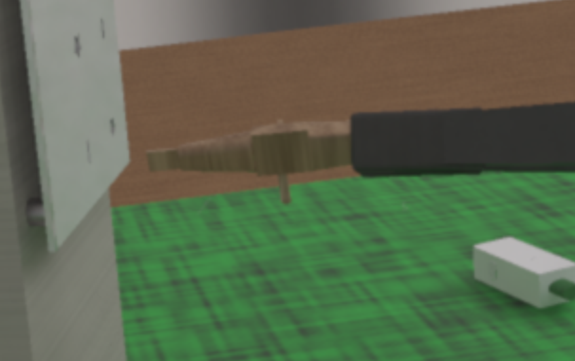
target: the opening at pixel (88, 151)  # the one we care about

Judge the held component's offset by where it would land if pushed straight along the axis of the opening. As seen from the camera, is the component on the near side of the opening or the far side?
near
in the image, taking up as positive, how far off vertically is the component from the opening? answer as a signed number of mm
-2.2 mm
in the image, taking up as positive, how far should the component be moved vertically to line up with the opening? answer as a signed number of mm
+2.2 mm
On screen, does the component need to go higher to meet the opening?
Yes
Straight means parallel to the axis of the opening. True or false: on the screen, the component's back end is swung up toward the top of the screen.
True
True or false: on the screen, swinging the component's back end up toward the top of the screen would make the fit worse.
True
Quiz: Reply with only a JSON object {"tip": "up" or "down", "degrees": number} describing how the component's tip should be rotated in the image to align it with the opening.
{"tip": "up", "degrees": 3}
